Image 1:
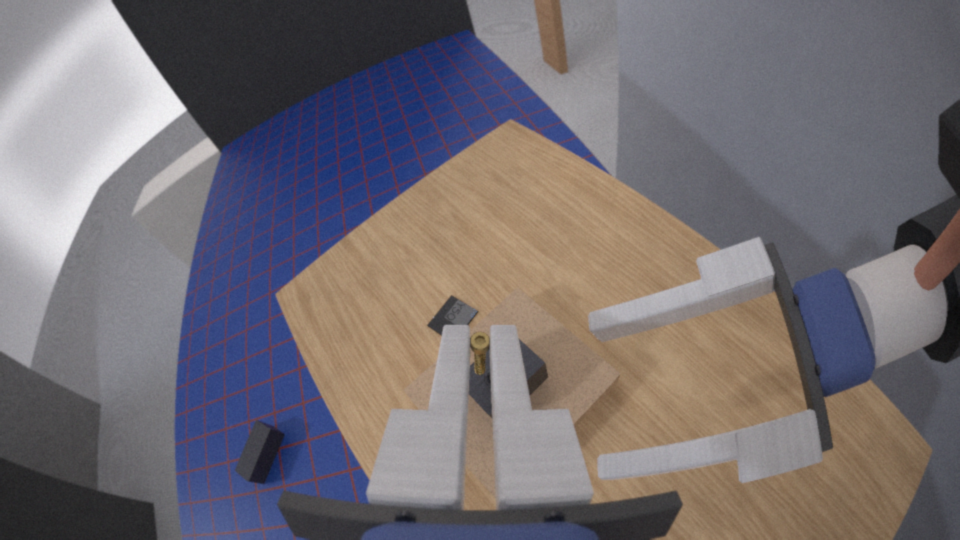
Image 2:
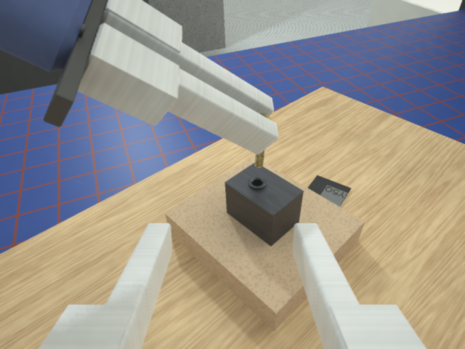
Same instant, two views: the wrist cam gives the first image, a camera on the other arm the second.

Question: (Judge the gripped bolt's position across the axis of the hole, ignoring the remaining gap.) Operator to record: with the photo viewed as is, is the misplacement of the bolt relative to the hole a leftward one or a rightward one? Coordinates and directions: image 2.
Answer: Rightward

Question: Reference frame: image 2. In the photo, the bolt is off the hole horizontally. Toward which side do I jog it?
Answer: The left side

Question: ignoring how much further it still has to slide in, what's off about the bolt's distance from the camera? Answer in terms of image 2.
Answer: it's too far

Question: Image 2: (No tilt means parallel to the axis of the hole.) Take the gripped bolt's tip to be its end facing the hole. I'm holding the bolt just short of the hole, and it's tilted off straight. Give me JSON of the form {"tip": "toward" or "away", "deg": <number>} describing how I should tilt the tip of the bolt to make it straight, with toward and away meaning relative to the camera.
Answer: {"tip": "toward", "deg": 12.6}

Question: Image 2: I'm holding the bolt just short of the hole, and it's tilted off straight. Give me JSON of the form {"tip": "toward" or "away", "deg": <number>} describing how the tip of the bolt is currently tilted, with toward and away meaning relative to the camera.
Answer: {"tip": "away", "deg": 12.6}
